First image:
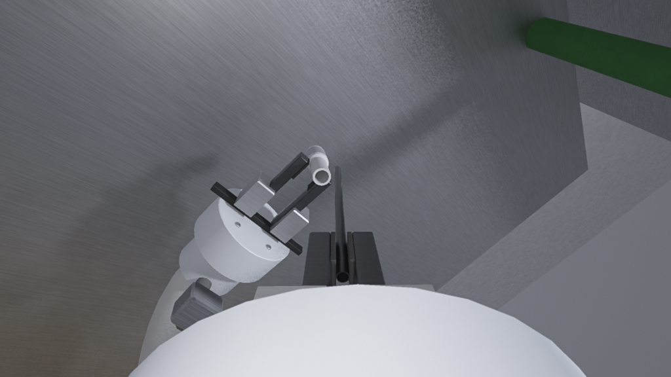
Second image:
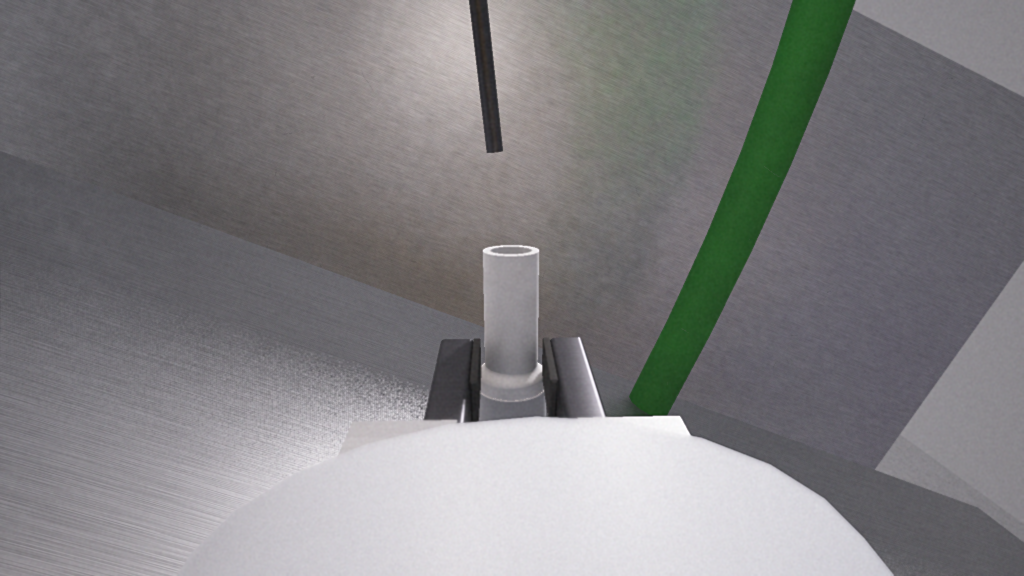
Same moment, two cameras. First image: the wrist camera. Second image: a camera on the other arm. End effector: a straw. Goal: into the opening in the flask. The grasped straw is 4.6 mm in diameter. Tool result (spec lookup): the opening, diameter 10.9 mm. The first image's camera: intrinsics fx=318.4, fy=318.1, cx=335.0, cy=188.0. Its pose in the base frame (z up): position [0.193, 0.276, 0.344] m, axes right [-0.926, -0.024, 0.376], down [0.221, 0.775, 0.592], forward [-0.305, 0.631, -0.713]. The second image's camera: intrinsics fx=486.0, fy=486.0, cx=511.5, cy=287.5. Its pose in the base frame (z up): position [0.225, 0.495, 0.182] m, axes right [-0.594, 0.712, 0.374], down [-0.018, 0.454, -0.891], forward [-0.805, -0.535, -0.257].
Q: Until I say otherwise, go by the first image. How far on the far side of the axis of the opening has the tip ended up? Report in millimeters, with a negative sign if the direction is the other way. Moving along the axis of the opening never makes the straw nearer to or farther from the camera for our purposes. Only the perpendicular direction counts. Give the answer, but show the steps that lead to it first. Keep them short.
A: The first image: tip at (337, 169), opening at (321, 176)
The second image: tip at (494, 151), opening at (511, 250)
Let g be the gap along the axis, d the offset away from the first image's camera, and s the offset to the right in the first image
s ≈ 12.7 mm
In the first image it looks -2.0 mm out along the axis: 0.35 g + 0.93 d - 0.07 s = -2.0
In the second image it looks 26.7 mm out along the axis: 0.98 g - 0.08 d + 0.17 s = 26.7
Solving: g = 24.2 mm, d = -10.3 mm
Answer: -10.3
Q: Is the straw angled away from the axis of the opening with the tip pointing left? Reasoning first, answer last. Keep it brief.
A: Tip at (337, 169)
50 mm back along its center line: (338, 196)
If it were straight, that would be at (350, 197)
The difference has a component of 11.1 px left
At about 1.83 px/mm, that's 11.1 / 1.83 = 6.1 mm
Its back end leans asin(6.1 / 50) = 7° that way, so its tip points right
Answer: no
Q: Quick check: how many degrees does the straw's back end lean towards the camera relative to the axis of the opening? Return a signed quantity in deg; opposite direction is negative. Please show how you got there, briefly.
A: Tip at (337, 169)
50 mm back along its center line: (338, 196)
If it were straight, that would be at (350, 197)
The difference has a component of 4.6 px closer to the camera
At about 1.65 px/mm, that's 4.6 / 1.65 = 2.8 mm
Its back end leans asin(2.8 / 50) = 3° that way, so its tip points farther from the camera
Answer: 3
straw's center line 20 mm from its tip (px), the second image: (486, 72)
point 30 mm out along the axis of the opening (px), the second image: (510, 126)
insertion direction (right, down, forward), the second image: [0.00, 0.96, 0.26]
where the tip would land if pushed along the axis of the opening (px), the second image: (495, 240)
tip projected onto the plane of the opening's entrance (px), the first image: (332, 159)
